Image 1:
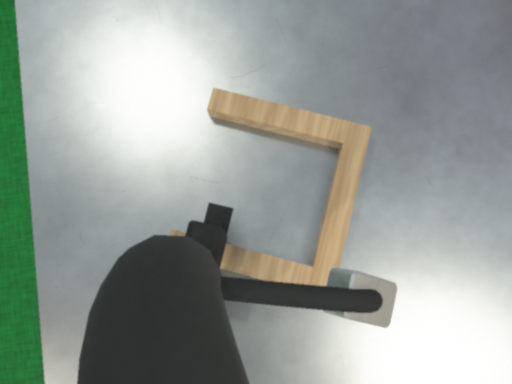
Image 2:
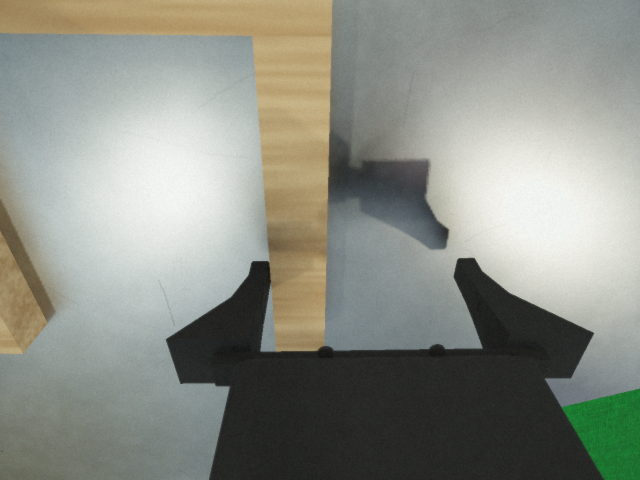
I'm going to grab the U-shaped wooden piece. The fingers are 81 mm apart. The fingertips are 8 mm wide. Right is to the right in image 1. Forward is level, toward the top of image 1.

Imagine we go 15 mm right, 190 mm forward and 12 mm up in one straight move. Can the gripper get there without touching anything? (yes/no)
no
